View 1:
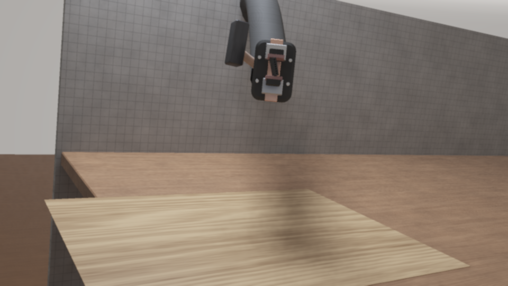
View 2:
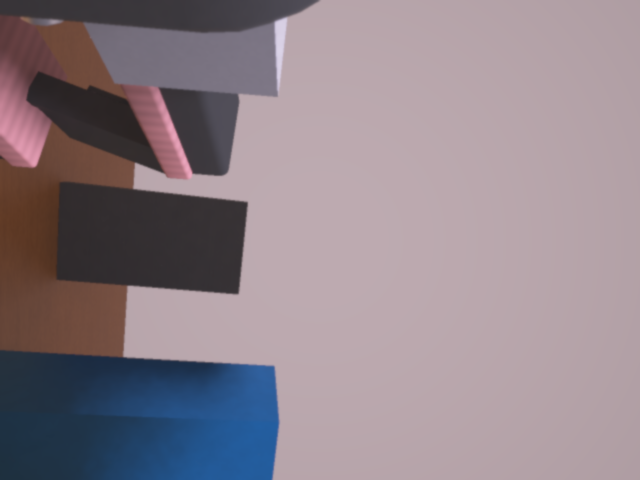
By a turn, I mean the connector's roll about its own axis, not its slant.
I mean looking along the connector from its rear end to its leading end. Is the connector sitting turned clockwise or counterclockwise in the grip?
Clockwise
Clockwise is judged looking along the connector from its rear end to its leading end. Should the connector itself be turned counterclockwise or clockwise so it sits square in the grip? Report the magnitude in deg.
Counterclockwise, 16.3°
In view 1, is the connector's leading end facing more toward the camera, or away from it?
Toward
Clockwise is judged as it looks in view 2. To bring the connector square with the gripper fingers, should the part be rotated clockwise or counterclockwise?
Counterclockwise
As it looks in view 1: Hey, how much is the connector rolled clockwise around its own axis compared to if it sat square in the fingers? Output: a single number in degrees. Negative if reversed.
-16.3
